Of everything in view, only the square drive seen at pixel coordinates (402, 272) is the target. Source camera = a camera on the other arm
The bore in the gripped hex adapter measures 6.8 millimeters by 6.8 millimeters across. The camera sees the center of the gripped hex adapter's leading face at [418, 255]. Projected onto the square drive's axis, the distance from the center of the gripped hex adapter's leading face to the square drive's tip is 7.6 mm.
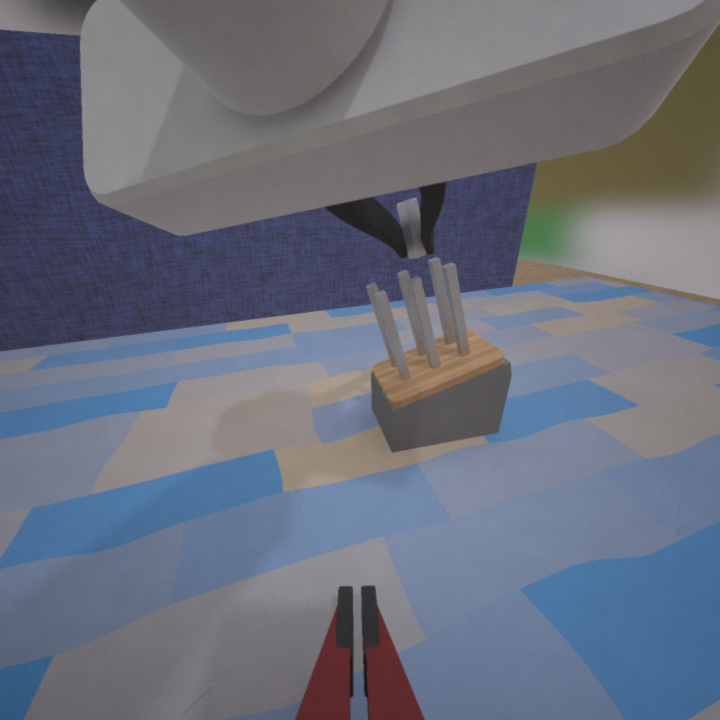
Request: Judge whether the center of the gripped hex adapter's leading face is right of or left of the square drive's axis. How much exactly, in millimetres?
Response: 12 mm right

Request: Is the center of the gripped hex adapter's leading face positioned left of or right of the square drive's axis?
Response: Right
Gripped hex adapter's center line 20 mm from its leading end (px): [411, 223]
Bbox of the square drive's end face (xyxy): [396, 269, 408, 275]
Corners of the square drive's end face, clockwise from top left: [396, 273], [405, 269], [408, 271], [399, 275]
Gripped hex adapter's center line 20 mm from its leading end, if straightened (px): [411, 223]
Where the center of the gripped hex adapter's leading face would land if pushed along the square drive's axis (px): [420, 266]
